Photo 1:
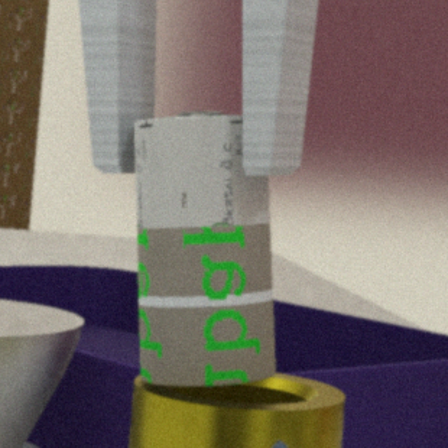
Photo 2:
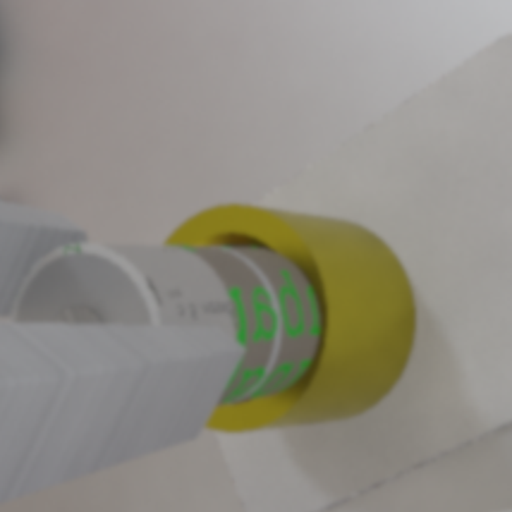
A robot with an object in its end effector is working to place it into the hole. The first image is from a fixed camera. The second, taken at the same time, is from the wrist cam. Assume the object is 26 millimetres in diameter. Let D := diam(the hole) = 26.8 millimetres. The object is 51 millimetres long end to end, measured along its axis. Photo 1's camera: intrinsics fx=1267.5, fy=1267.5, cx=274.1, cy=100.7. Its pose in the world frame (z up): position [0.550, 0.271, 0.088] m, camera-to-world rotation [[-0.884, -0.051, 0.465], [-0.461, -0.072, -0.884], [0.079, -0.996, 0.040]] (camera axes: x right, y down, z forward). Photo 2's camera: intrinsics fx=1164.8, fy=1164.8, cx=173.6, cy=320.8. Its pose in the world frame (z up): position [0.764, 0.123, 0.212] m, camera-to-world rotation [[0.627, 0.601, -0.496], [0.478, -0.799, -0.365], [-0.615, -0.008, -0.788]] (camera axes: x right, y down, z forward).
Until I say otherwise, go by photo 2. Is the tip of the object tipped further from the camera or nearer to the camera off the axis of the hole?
further
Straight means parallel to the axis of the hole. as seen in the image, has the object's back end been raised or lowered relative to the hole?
it's been lowered.
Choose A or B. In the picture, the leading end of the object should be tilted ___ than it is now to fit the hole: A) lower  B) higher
A
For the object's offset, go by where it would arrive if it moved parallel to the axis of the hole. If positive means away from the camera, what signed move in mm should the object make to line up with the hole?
+6.2 mm
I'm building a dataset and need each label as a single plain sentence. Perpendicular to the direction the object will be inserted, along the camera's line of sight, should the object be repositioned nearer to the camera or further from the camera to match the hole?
It should be repositioned further from the camera.
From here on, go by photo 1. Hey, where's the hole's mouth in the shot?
(239, 387)
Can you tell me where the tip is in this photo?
(208, 377)
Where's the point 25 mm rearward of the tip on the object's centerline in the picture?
(204, 247)
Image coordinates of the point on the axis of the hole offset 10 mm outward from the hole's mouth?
(244, 335)
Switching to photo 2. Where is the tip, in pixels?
(252, 322)
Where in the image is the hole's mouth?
(228, 318)
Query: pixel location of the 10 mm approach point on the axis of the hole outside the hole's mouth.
(194, 317)
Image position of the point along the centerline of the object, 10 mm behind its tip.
(223, 325)
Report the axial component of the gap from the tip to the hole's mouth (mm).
1.5
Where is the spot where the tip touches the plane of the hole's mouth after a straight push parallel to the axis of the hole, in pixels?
(256, 322)
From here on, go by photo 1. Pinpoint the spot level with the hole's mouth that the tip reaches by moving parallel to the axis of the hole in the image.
(207, 385)
